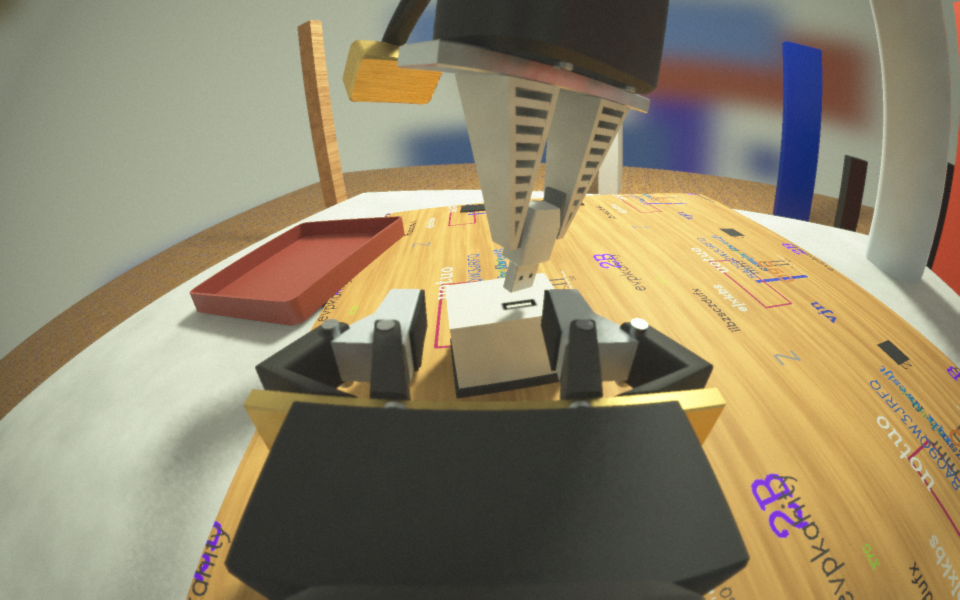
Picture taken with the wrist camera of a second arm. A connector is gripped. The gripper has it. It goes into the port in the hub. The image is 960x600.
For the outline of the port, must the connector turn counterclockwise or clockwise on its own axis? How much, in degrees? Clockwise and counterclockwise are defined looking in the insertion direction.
Clockwise, 33°
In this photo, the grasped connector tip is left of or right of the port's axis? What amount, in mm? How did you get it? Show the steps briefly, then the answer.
Tip at (517, 287), port at (519, 304)
Gap along the axis ≈ 8.2 mm
Pushed straight in, it lands at (518, 306)
Its miss has a component of 0.8 px left
Scale that way ≈ 2.62 px/mm
Offset = 0.8 / 2.62 = 0.3 mm
Answer: Left, 0.3 mm
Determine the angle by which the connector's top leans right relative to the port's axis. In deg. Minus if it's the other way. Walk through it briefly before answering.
Tip at (517, 287)
30 mm back along its center line: (539, 211)
If it were straight, that would be at (513, 208)
The difference has a component of 25.2 px right
At about 2.97 px/mm, that's 25.2 / 2.97 = 8.5 mm
Its top leans asin(8.5 / 30) = 16° that way, so its tip points left
Answer: 16
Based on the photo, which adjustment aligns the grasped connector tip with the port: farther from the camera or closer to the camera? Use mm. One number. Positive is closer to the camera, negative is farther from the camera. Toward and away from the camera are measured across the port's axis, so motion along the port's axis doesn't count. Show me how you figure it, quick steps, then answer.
Tip at (517, 287), port at (519, 304)
Gap along the axis ≈ 8.2 mm
Pushed straight in, it lands at (518, 306)
Its miss has a component of 2.1 px closer to the camera
Scale that way ≈ 1.32 px/mm
Offset = 2.1 / 1.32 = 1.6 mm
Answer: -1.6
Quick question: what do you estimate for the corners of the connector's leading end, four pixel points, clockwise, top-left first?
(502, 287), (524, 281), (532, 287), (510, 293)
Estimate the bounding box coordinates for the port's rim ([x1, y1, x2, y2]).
[501, 298, 537, 310]
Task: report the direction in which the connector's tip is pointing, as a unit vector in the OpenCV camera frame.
[-0.20, 0.84, 0.51]
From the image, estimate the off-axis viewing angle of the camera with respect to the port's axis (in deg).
60°
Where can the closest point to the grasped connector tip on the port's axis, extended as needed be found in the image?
(518, 285)
